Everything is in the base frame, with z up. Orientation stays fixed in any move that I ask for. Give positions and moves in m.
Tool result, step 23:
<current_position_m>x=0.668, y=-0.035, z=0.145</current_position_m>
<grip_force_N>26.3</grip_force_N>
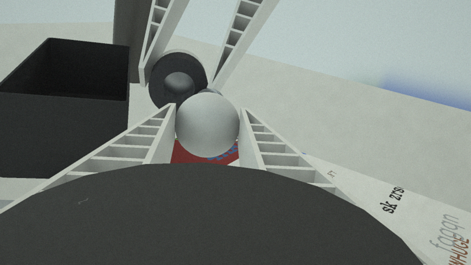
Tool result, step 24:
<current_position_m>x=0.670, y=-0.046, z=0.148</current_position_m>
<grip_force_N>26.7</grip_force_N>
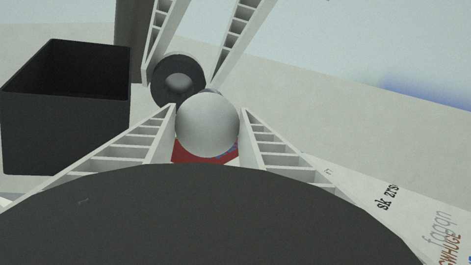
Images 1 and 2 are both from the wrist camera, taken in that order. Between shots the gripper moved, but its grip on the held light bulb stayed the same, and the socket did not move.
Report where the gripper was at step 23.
x=0.668, y=-0.035, z=0.145
